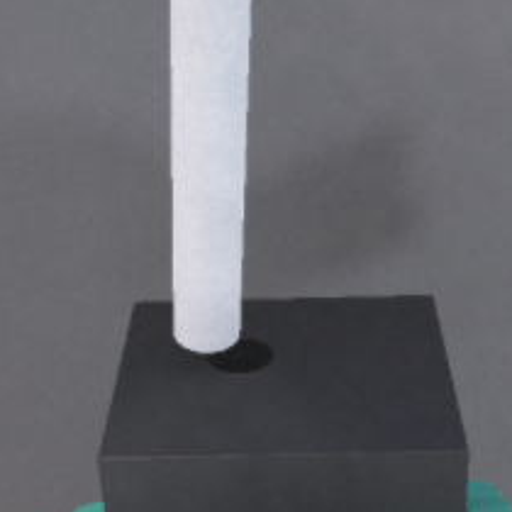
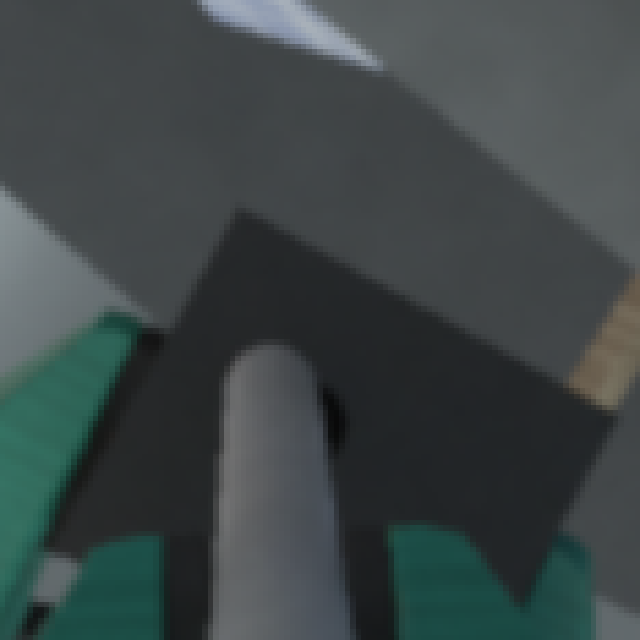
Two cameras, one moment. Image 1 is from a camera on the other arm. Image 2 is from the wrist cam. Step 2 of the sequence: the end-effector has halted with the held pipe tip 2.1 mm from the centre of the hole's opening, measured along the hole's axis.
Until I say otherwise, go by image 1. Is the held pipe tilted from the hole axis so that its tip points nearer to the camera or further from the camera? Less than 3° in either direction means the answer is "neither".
further
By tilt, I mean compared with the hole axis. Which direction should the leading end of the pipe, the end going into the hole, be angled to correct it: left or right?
right
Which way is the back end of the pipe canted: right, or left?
It's canted right.
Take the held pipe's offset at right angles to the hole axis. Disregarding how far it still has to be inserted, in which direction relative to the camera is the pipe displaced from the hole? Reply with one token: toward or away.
away
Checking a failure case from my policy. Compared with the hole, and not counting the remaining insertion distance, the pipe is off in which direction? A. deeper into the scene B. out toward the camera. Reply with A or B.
A
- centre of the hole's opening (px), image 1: [240, 355]
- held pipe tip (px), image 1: [206, 331]
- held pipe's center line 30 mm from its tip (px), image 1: [210, 39]
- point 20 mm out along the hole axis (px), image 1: [229, 160]
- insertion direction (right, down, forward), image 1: [0.03, 0.86, 0.50]
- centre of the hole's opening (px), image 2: [301, 425]
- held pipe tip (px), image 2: [271, 388]
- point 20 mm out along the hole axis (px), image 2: [308, 427]
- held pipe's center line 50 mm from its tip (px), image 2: [277, 541]
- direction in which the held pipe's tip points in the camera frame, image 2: [-0.01, -0.06, 1.00]
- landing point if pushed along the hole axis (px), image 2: [271, 388]
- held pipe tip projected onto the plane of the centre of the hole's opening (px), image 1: [208, 350]
